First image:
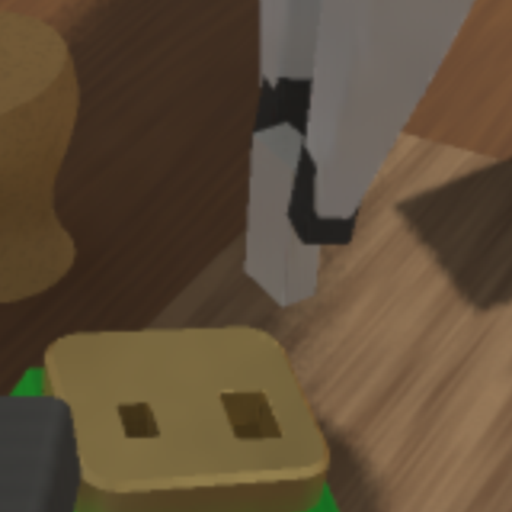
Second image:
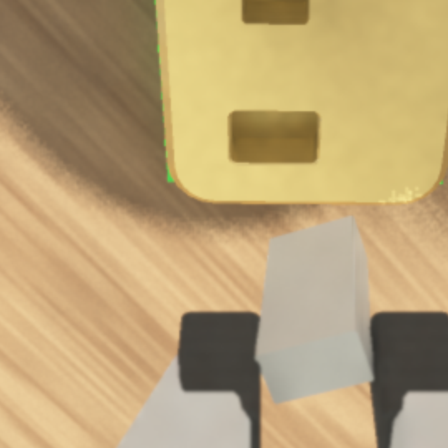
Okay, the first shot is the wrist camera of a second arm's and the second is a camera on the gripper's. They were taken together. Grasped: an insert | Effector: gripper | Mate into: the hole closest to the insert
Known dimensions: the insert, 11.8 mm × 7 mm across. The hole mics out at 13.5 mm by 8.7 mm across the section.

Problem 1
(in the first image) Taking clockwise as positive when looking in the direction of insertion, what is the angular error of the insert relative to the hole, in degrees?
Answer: -19.7°
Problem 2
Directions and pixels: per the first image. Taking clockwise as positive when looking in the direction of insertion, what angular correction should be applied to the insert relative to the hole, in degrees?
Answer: 19.7°
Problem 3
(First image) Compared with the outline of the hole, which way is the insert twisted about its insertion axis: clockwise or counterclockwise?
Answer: It's twisted counterclockwise.
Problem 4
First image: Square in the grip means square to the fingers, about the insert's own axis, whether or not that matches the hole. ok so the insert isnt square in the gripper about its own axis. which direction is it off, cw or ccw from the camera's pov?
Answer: ccw
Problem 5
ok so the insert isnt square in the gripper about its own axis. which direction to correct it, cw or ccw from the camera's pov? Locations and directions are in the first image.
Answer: cw
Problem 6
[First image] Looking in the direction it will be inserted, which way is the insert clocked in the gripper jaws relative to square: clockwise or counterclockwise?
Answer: Counterclockwise
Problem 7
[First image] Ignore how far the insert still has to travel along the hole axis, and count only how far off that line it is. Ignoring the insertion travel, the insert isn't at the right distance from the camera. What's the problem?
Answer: It's too far from the camera.
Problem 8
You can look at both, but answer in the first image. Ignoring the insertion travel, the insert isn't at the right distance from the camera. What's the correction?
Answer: Bring it closer to the camera.
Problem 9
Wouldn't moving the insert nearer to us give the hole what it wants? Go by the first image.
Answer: Yes
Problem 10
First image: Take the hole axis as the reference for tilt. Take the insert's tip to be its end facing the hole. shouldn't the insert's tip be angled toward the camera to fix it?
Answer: yes
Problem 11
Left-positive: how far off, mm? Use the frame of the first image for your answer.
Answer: -0.9 mm
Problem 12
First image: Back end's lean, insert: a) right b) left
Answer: b
